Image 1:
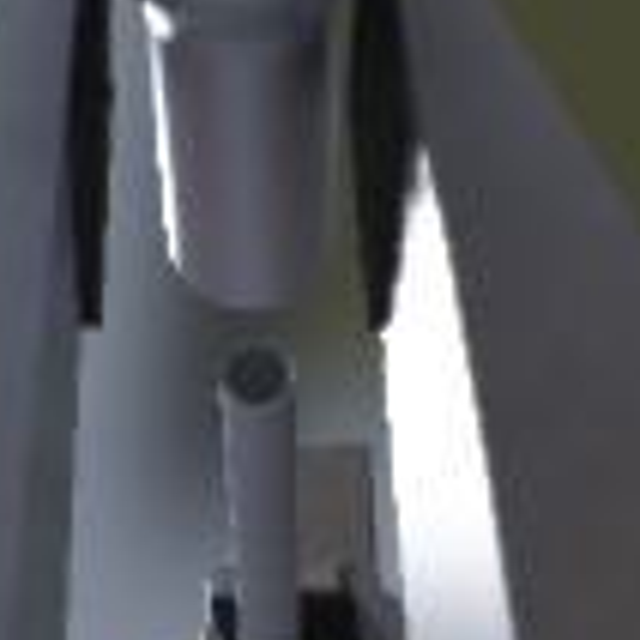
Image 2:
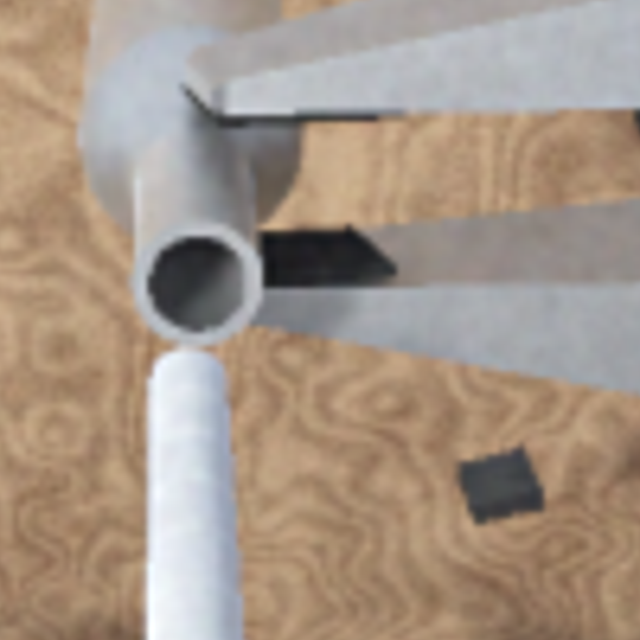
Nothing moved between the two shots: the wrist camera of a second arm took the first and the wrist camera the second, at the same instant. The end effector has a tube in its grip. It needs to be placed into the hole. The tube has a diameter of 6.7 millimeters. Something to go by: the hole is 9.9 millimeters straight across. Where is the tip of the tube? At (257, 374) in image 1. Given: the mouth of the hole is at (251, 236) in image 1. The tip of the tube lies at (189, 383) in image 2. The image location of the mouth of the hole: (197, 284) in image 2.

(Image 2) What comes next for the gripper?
It's lined up and straight, so push it straight in.
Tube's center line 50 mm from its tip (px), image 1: (266, 591)
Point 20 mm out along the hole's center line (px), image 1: (257, 358)
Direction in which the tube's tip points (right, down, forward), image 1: [-0.04, -0.64, -0.77]
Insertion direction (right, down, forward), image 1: [-0.04, -0.64, -0.77]
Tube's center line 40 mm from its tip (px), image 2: (195, 605)
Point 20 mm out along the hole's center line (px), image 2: (200, 362)
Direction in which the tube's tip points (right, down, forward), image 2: [0.01, -0.53, 0.85]
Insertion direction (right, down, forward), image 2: [0.01, -0.53, 0.85]
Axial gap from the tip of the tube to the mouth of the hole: 25.0 mm
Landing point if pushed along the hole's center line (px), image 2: (186, 283)
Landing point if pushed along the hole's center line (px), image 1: (250, 223)
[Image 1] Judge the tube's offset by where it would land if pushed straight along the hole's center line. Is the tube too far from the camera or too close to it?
Too far from the camera, by 1.1 mm.
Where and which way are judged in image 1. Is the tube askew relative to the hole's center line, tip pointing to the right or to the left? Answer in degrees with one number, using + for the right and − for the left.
0
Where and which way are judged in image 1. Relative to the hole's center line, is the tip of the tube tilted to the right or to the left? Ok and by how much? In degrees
0 degrees
